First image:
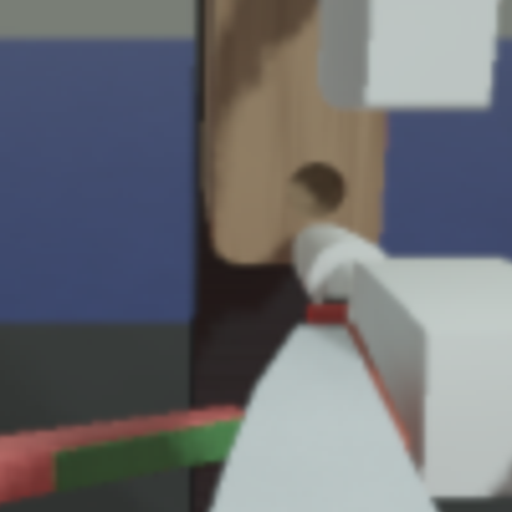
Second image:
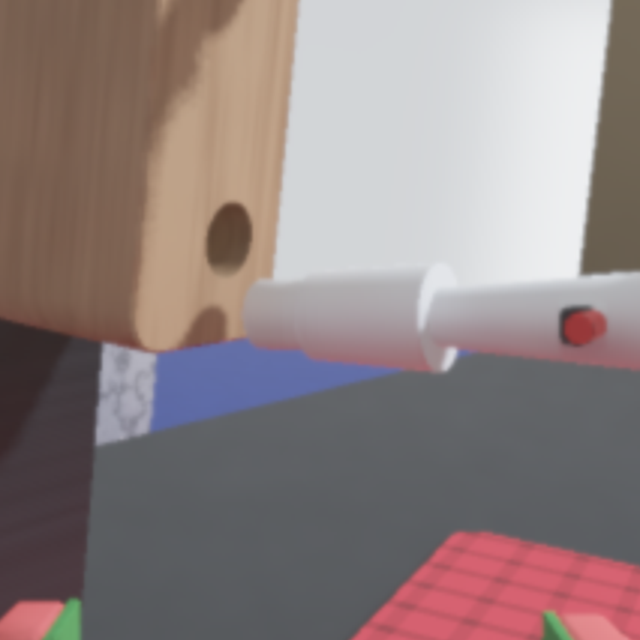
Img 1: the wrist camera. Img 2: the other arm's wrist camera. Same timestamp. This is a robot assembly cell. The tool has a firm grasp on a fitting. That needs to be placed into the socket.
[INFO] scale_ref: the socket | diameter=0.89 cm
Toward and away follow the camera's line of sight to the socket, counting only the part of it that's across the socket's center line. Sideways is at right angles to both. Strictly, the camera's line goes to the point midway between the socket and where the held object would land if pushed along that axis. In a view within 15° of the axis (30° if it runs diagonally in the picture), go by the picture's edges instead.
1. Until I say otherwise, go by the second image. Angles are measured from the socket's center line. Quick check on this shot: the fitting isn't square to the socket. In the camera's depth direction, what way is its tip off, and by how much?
Toward the camera, 2.3°
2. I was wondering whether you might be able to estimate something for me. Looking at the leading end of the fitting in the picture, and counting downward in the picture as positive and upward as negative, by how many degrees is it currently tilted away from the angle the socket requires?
+9.0°
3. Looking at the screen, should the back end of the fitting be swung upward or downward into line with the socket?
downward
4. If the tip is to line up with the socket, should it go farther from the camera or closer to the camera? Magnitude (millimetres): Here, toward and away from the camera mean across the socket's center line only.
1.3 mm closer
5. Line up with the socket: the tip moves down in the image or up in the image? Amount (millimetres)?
7.7 mm up
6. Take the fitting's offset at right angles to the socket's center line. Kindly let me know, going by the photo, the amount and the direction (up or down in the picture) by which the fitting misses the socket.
Down, 7.7 mm
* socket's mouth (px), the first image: (316, 190)
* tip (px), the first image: (318, 249)
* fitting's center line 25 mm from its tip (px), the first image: (356, 287)
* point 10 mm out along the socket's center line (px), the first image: (325, 211)
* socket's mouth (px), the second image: (229, 239)
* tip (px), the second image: (259, 314)
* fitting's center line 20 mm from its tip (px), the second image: (424, 316)
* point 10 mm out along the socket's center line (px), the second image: (303, 252)
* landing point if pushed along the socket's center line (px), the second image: (223, 306)
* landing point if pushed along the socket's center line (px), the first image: (314, 238)
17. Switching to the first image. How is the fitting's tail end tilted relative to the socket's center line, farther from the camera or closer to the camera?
closer
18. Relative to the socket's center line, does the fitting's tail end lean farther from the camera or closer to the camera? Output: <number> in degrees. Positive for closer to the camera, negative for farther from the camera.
6.4
